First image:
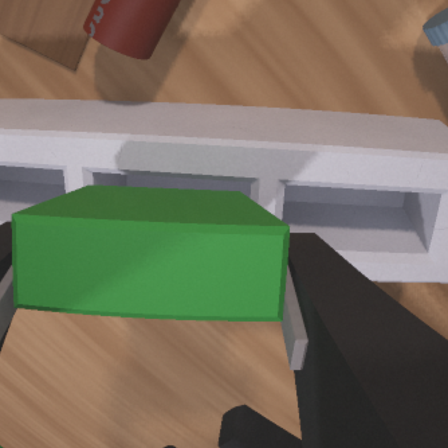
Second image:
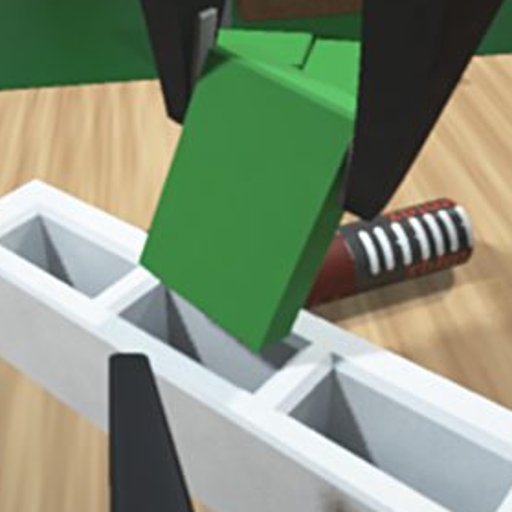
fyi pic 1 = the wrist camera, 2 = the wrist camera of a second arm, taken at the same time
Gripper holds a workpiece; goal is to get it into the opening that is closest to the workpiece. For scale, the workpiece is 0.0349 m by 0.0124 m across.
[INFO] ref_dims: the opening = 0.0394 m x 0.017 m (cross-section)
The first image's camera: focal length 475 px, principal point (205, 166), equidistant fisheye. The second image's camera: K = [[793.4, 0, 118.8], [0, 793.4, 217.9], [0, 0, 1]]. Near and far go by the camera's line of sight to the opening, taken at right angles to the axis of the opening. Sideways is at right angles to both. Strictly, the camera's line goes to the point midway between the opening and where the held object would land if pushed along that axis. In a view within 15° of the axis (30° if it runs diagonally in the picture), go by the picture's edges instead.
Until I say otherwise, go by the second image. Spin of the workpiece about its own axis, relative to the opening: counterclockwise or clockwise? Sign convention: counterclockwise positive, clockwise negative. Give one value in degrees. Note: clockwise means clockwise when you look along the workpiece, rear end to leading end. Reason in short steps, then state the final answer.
Across its leading end, its midline runs from (156, 263) to (268, 345)
Matched to the opening, that would run from (156, 263) to (268, 344)
So it's rolled about 1° clockwise
Answer: -1

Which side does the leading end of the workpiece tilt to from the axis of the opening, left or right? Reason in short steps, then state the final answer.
Leading end at (209, 302)
50 mm back along its center line: (291, 93)
If it were straight, that would be at (204, 97)
The difference has a component of 89.2 px right
At about 5.34 px/mm, that's 89.2 / 5.34 = 16.7 mm
Its rear end leans asin(16.7 / 50) = 20° that way, so its leading end points left
Answer: left

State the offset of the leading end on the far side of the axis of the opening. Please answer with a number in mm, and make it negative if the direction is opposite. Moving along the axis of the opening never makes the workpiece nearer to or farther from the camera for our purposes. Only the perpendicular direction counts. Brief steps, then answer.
The second image: leading end at (209, 302), opening at (204, 325)
The first image: leading end at (163, 214), opening at (168, 212)
Let g be the gap along the axis, d the offset away from the second image's camera, and s the offset to the right in the second image
s ≈ 1.4 mm
In the second image it looks 5.1 mm out along the axis: 0.74 g + 0.67 d = 5.1
In the first image it looks -0.8 mm across the axis (right is positive): -0.9 d + 0.45 s = -0.8
Solving: g = 5.5 mm, d = 1.6 mm
Answer: +1.6

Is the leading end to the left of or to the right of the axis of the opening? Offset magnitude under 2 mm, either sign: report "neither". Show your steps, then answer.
Leading end at (209, 302), opening at (204, 325)
Gap along the axis ≈ 5.4 mm
Pushed straight in, it lands at (210, 320)
Its miss has a component of 6.1 px right
Scale that way ≈ 4.48 px/mm
Offset = 6.1 / 4.48 = 1.4 mm
Answer: neither

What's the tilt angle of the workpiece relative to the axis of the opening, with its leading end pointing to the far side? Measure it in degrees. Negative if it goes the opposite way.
-8

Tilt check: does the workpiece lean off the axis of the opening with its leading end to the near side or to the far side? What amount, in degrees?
8° to the near side
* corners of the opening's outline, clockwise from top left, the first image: (89, 174), (250, 185), (247, 248), (94, 235)
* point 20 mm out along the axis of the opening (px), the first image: (148, 254)
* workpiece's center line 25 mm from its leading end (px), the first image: (157, 233)
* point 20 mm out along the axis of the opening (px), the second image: (202, 254)
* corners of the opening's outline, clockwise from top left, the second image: (115, 308), (163, 272), (300, 343), (253, 388)
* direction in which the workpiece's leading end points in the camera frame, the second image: [-0.26, 0.85, 0.45]
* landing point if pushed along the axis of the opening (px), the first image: (167, 204)

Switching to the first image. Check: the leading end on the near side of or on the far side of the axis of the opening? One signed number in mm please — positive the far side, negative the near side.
-1.9
